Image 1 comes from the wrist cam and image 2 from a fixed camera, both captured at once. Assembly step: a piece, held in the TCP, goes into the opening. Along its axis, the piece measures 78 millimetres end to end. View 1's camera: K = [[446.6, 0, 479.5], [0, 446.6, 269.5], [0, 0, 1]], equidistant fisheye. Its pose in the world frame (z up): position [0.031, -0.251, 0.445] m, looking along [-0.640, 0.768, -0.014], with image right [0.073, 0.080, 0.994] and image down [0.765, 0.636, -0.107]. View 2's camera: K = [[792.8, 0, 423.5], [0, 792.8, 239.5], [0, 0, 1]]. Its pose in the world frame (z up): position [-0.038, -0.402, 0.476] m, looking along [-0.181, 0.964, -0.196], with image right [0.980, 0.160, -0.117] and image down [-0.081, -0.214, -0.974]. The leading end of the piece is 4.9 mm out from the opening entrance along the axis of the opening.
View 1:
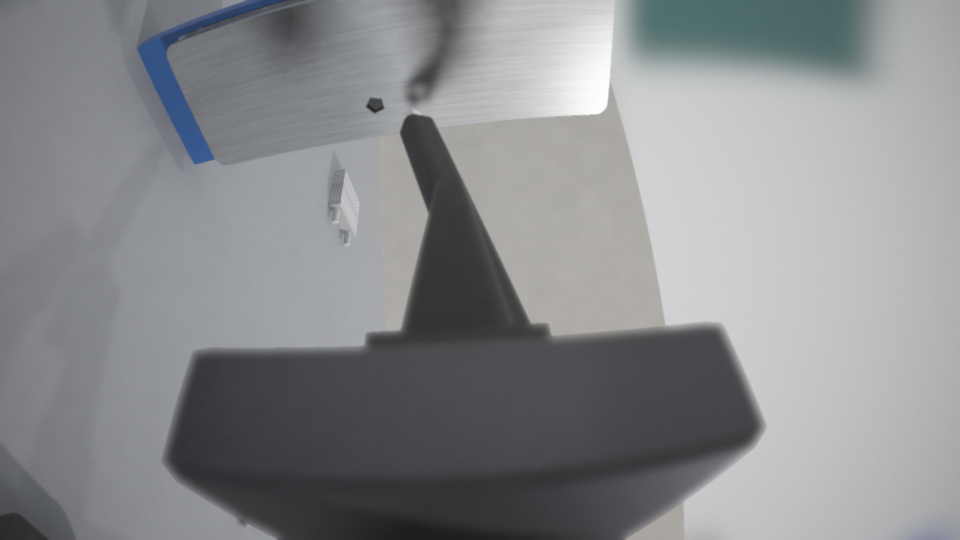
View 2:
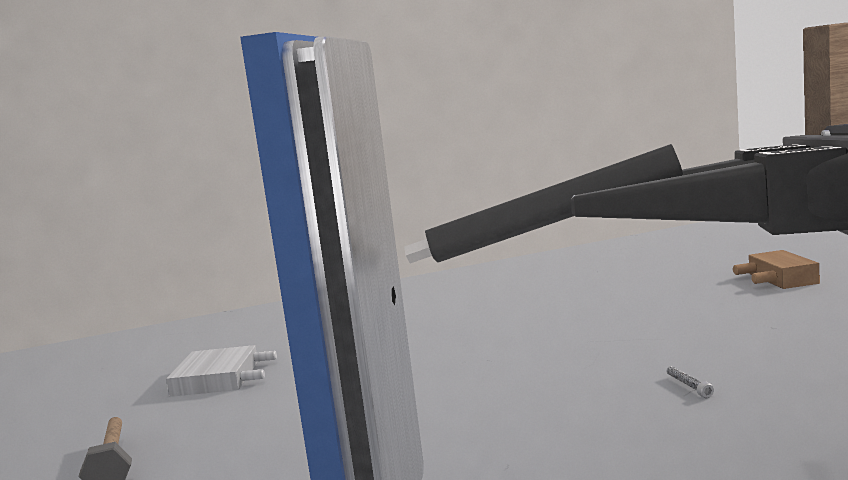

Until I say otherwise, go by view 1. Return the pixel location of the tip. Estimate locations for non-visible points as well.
(411, 115)
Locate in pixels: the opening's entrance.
(375, 105)
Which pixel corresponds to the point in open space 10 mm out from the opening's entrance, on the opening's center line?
(371, 122)
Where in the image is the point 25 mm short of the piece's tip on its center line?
(431, 163)
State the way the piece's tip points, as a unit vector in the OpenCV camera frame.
[-0.32, -0.74, 0.60]
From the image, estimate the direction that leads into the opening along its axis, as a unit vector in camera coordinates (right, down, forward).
[-0.07, -0.76, 0.64]
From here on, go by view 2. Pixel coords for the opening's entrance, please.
(393, 295)
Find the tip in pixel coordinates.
(407, 255)
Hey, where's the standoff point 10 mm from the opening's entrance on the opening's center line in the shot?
(428, 293)
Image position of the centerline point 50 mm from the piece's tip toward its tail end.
(576, 196)
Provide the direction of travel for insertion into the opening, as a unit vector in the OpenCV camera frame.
[-0.98, 0.08, 0.18]
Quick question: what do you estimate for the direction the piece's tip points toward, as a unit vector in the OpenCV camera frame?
[-0.93, 0.32, 0.19]
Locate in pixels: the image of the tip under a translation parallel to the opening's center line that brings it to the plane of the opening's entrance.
(390, 256)
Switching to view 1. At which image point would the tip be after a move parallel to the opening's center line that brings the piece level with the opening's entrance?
(412, 107)
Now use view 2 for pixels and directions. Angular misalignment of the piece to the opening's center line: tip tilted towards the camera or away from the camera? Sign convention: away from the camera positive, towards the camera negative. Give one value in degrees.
1
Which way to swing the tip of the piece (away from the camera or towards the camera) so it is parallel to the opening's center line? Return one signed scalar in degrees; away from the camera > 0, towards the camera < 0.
-1
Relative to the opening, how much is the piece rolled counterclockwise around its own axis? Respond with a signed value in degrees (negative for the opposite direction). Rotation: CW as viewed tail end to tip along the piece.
-28
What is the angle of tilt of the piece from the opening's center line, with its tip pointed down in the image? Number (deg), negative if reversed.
14
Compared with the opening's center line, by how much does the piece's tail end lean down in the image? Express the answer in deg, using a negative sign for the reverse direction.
-14
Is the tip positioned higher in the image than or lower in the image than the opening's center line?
Higher
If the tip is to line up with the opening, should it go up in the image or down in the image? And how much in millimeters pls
Down, 11 mm
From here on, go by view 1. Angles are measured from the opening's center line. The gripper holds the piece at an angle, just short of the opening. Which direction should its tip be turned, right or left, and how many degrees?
Right, 14 degrees
